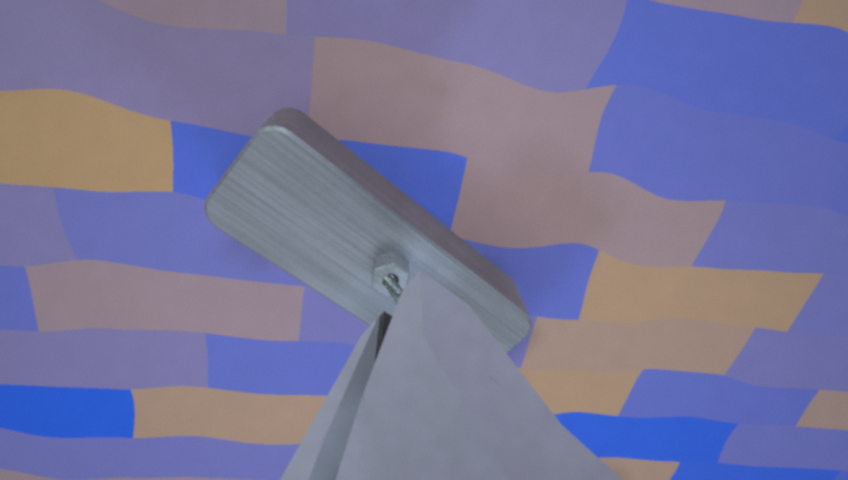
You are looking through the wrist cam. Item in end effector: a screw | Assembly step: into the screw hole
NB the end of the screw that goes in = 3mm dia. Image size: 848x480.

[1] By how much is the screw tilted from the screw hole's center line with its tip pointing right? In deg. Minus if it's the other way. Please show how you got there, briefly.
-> Tip at [387, 279]
10 mm back along its center line: [401, 299]
If it were straight, that would be at [388, 303]
The difference has a component of 13.5 px right
At about 4.48 px/mm, that's 13.5 / 4.48 = 3.0 mm
Its back end leans asin(3.0 / 10) = 17° that way, so its tip points left
=> -17
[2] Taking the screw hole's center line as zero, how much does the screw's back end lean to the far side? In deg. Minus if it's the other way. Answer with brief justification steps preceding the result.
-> Tip at [387, 279]
10 mm back along its center line: [401, 299]
If it were straight, that would be at [388, 303]
The difference has a component of 2.1 px to the near side
At about 3.7 px/mm, that's 2.1 / 3.7 = 0.6 mm
Its back end leans asin(0.6 / 10) = 3° that way, so its tip points to the far side
=> -3
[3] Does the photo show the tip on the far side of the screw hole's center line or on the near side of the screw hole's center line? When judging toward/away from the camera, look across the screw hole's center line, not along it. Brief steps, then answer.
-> Tip at [387, 279], screw hole at [390, 280]
Gap along the axis ≈ 8.3 mm
Pushed straight in, it lands at [387, 262]
Its miss has a component of 18.6 px to the near side
Scale that way ≈ 3.28 px/mm
Offset = 18.6 / 3.28 = 5.7 mm
=> Near side
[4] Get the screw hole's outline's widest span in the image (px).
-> 17 px
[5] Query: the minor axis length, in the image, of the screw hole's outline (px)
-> 14 px
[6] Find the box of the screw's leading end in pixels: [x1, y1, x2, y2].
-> [382, 273, 393, 284]
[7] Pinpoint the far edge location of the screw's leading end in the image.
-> [388, 284]
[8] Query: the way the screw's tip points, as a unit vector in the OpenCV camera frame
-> [-0.38, -0.38, 0.84]
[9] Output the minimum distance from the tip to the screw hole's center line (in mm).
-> 5.7 mm
